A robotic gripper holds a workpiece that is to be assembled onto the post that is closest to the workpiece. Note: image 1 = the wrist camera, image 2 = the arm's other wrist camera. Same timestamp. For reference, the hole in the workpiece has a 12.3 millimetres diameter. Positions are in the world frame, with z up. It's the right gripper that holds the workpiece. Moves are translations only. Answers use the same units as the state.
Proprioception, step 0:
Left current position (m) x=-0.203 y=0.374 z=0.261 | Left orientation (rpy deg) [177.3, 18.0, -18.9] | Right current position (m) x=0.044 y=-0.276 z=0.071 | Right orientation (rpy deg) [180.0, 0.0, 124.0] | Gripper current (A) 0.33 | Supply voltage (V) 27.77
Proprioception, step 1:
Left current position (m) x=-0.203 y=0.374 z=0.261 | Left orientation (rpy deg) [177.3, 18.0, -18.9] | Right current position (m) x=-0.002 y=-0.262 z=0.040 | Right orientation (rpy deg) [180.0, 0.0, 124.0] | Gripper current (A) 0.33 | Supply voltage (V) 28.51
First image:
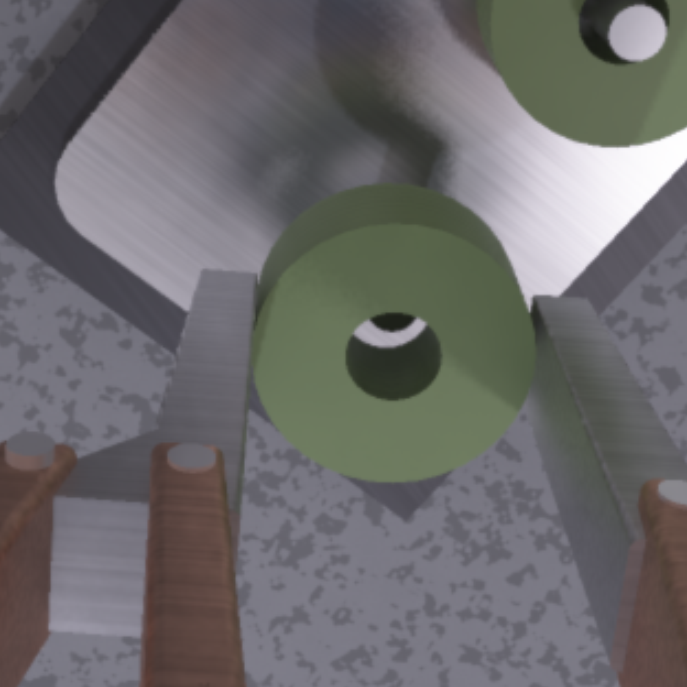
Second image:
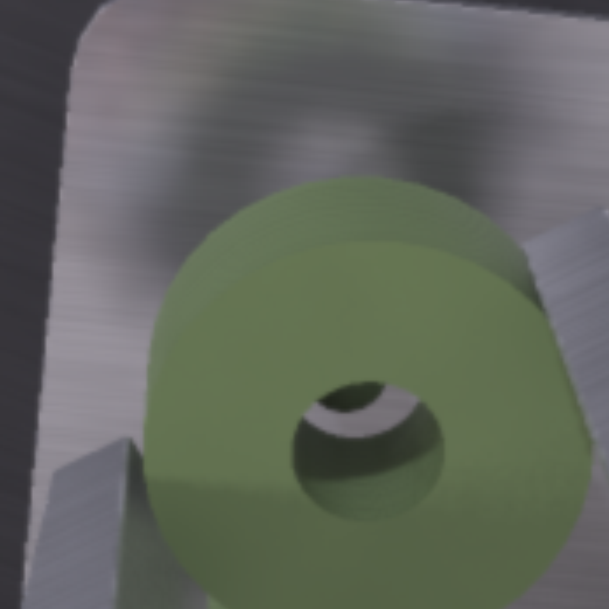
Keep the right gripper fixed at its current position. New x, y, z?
x=-0.002 y=-0.262 z=0.040
